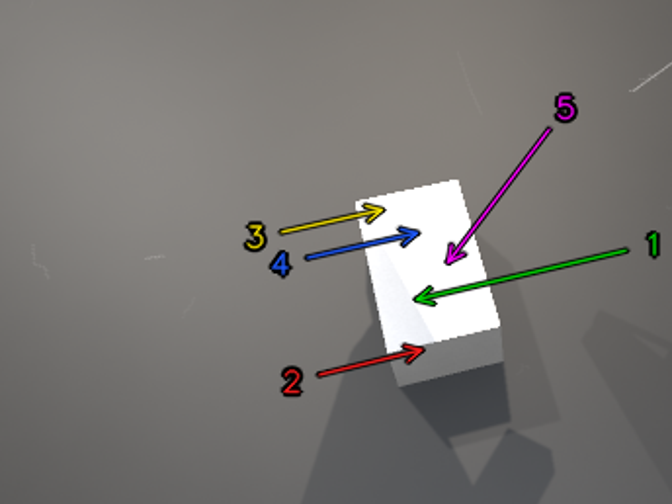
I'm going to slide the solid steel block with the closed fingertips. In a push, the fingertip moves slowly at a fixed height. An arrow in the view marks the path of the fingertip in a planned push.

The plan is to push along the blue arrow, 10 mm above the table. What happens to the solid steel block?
It slides, and turns clockwise by about 35° (seen from above).

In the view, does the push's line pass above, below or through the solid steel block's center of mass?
Above it

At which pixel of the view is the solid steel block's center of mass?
(428, 280)

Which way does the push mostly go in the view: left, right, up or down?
right

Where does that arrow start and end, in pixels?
From (307, 257) to (416, 233)
